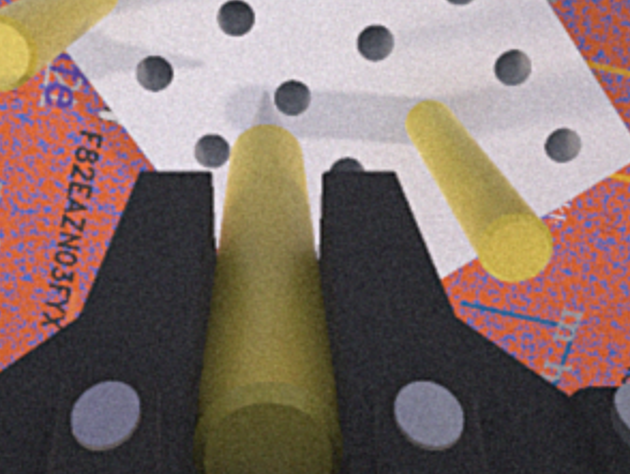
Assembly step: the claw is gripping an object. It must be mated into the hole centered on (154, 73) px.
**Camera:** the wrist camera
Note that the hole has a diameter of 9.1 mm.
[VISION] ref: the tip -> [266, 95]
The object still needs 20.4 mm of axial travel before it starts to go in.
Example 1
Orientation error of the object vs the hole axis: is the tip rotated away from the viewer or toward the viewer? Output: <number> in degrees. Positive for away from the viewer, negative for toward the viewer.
0

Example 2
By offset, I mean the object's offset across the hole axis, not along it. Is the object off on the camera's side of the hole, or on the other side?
the camera's side

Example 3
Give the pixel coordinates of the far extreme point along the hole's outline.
[149, 91]

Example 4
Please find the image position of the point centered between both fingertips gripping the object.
[267, 253]

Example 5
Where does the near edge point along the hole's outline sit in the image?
[159, 56]

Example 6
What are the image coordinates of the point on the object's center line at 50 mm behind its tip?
[266, 203]

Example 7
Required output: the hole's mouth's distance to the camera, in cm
16.8 cm

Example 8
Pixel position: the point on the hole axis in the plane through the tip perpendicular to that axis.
[139, 99]

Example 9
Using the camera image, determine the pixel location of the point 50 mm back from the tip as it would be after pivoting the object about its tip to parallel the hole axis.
[266, 203]

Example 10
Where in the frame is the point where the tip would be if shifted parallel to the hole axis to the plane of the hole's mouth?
[266, 69]
